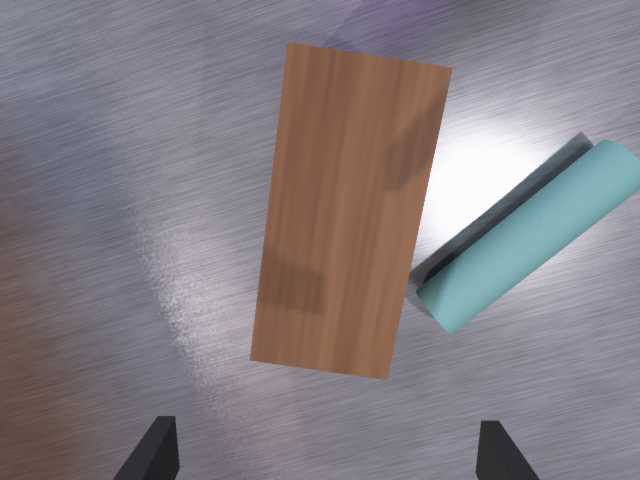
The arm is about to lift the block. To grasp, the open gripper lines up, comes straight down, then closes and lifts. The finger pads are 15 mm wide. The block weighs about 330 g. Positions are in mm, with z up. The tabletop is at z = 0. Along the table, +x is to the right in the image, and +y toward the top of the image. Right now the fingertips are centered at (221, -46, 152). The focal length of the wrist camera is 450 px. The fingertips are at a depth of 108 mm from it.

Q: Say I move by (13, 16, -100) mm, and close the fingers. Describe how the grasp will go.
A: A finger hits the block on the way in.
